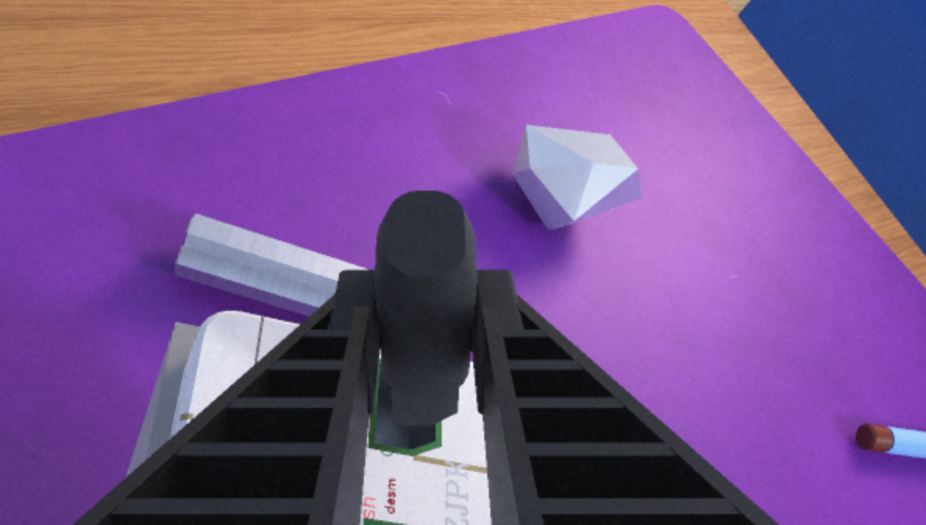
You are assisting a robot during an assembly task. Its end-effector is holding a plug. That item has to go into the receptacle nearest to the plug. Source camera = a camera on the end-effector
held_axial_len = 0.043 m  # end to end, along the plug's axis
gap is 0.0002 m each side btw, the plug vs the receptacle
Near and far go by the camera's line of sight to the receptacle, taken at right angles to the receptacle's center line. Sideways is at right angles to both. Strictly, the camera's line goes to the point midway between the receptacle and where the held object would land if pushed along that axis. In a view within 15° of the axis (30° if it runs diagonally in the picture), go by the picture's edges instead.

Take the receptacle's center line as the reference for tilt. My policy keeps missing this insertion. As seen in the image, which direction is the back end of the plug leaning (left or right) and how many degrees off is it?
Left, 17 degrees

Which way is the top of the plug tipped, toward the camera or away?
toward
